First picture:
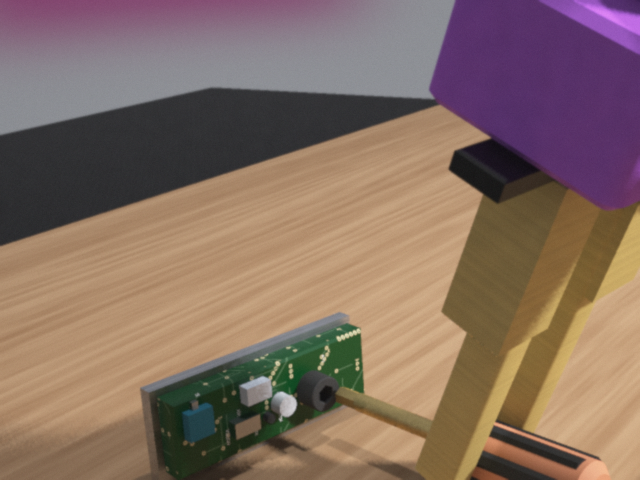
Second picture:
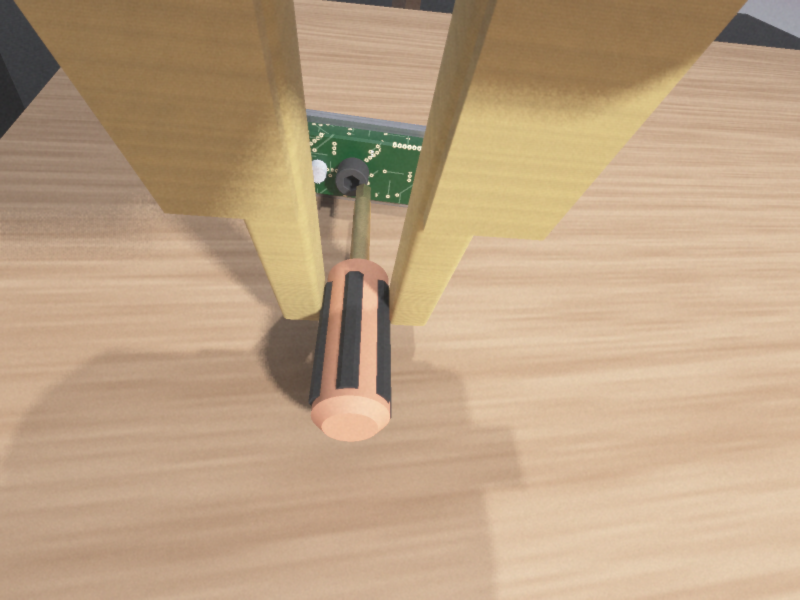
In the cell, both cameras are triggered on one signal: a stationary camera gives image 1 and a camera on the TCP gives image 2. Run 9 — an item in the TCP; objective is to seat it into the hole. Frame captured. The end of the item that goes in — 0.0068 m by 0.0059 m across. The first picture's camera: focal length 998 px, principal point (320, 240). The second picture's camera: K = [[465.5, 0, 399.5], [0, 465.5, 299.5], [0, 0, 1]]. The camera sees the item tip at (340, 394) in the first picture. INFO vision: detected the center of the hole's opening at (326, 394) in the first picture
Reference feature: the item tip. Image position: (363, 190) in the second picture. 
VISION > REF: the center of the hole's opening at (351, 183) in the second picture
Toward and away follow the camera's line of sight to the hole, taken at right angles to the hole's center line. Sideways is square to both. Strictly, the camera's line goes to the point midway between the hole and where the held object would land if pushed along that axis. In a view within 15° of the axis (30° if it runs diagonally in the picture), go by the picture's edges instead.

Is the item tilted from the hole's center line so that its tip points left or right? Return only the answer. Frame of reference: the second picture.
Left

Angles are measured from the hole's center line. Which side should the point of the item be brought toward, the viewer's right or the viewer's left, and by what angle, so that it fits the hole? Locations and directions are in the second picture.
The viewer's right, 3°

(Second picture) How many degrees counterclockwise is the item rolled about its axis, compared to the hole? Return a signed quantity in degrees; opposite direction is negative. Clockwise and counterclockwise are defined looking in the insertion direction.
+1

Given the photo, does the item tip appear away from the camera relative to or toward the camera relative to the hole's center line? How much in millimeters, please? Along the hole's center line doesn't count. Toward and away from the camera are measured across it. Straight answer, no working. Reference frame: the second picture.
Away, 0.9 mm
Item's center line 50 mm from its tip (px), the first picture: (445, 436)
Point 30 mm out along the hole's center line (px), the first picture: (383, 420)
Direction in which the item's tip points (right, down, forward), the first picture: [-0.69, -0.17, 0.71]
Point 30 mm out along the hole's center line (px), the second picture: (343, 227)
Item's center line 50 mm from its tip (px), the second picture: (358, 272)
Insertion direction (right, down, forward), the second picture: [0.03, -0.71, 0.70]
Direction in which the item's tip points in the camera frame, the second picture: [-0.02, -0.72, 0.70]
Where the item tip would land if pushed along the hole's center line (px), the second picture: (363, 187)
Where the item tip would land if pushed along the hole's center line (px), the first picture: (337, 393)

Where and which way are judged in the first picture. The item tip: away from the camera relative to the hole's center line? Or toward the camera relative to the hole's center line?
Away

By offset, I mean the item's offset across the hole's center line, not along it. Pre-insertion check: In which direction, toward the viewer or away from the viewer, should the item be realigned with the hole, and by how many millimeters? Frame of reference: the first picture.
Toward the viewer, 5.0 mm

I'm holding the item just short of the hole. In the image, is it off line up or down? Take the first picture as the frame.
up
